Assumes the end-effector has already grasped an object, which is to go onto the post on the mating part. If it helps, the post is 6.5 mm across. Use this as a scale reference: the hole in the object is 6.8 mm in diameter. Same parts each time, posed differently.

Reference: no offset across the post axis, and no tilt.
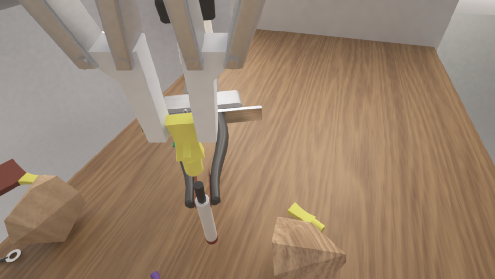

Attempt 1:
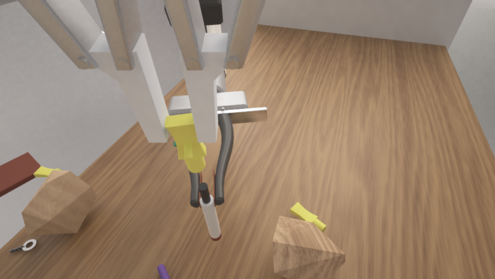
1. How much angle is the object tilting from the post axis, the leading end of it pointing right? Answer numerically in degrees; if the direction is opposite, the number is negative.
2
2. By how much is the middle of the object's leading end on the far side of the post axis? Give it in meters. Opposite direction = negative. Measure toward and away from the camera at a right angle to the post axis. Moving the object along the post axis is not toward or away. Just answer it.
-0.001
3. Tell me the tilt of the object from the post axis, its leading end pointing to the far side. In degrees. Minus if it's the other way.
3
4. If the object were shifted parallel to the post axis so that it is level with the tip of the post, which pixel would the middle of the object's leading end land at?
(202, 187)
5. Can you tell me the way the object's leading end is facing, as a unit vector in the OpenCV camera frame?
[0.03, 0.59, 0.81]
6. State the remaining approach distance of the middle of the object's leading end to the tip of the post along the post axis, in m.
0.029 m

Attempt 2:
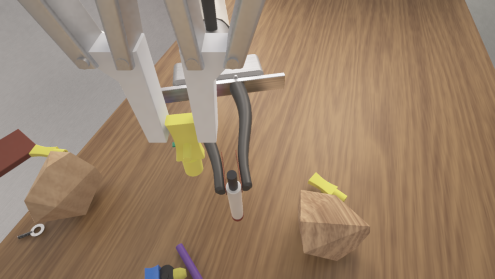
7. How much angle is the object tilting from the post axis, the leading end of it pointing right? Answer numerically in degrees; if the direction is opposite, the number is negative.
-4
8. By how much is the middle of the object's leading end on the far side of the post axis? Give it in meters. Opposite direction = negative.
0.010
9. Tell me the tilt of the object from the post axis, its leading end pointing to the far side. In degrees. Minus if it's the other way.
-10
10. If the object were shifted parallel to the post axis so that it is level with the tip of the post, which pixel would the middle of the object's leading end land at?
(194, 170)
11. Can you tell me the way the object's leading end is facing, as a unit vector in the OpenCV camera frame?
[0.00, 0.65, 0.76]
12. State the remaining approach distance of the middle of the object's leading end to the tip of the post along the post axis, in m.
0.003 m
